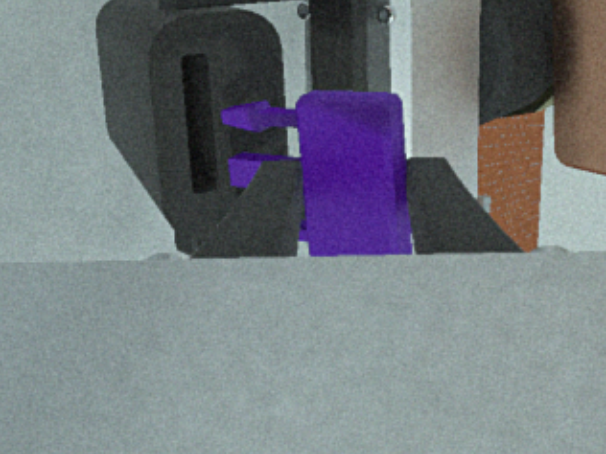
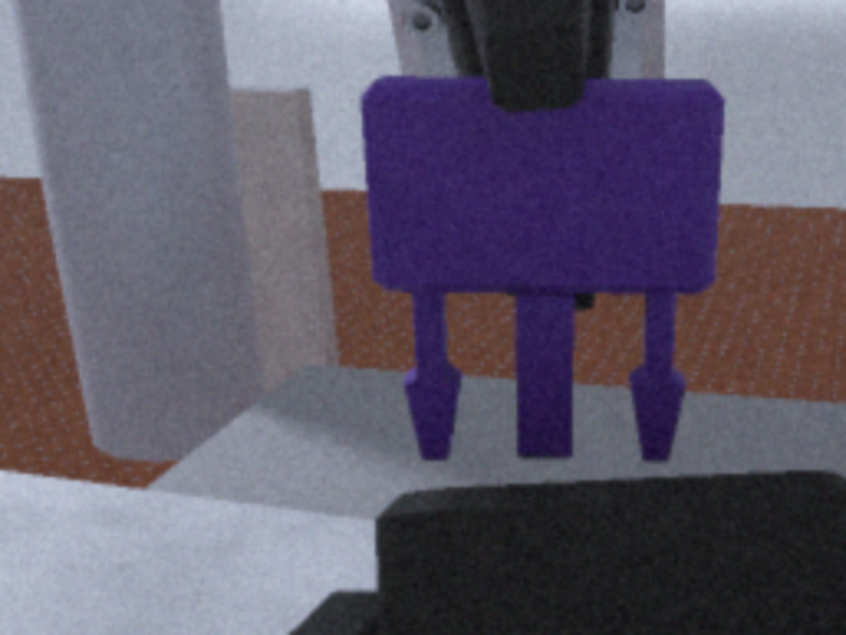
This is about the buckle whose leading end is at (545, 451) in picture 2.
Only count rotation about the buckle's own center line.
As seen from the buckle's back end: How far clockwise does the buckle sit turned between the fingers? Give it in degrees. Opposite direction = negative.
-6
